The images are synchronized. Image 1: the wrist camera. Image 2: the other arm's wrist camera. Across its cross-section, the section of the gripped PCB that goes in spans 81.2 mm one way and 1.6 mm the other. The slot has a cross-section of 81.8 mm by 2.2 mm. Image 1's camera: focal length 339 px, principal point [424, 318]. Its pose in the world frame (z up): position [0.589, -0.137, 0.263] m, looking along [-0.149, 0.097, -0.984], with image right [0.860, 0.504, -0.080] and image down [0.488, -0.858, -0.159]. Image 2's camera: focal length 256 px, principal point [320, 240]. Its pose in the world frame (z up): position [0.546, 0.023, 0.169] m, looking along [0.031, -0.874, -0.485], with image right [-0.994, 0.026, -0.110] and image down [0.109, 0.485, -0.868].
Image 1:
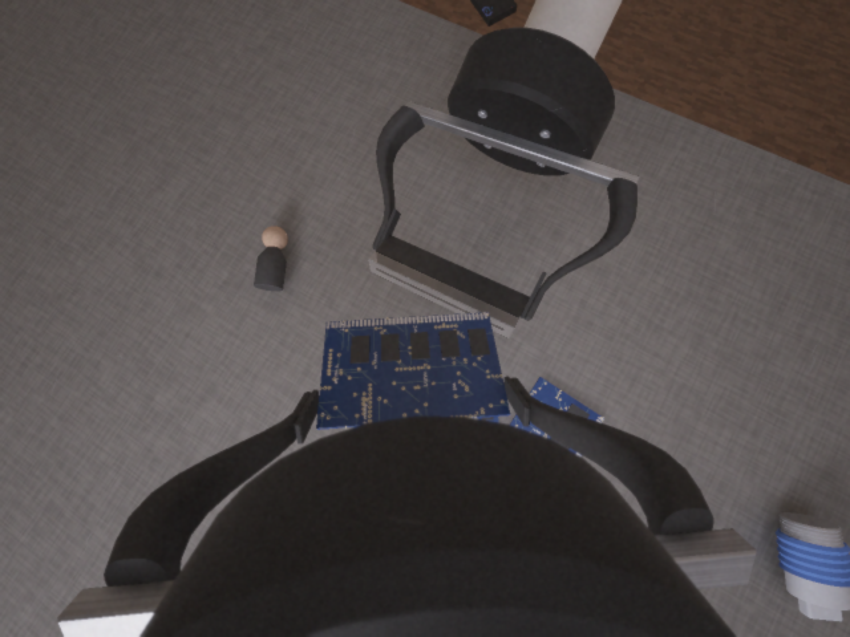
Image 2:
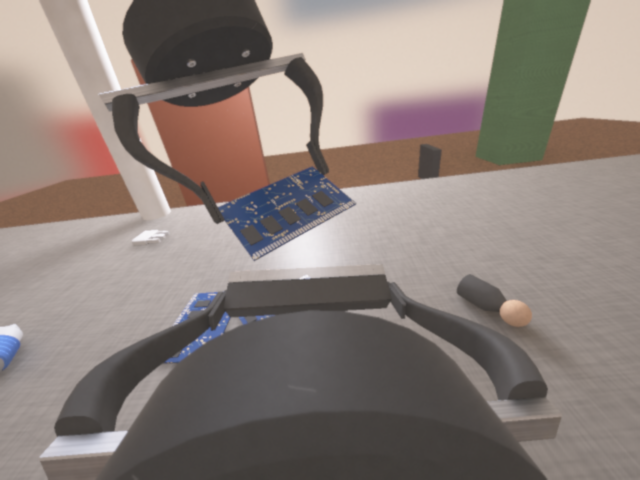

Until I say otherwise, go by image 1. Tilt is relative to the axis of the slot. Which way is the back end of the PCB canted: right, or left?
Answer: It's canted right.

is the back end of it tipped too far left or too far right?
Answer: right

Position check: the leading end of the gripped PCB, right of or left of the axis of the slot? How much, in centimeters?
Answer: 0.60 cm left

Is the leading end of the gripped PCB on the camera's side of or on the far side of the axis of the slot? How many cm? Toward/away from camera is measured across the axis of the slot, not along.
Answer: 0.94 cm to the camera's side
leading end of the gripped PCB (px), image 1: [408, 317]
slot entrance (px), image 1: [436, 297]
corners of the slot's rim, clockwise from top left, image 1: [377, 268], [501, 327], [500, 329], [377, 270]
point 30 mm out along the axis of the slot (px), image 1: [408, 337]
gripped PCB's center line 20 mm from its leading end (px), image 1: [410, 353]
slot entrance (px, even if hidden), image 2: [307, 272]
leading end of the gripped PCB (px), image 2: [310, 229]
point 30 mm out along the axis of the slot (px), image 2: [306, 234]
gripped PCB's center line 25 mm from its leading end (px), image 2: [288, 207]
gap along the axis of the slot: 2.51 cm
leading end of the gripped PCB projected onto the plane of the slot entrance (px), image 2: [312, 262]
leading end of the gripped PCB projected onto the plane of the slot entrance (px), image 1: [432, 283]
